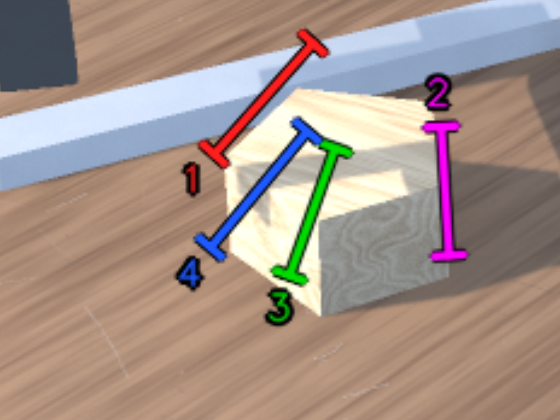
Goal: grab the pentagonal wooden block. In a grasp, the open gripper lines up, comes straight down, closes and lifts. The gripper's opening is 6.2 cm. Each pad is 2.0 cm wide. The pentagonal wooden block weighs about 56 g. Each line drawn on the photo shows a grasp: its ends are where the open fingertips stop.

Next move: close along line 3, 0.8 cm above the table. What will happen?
A finger hits the pentagonal wooden block on the way in.
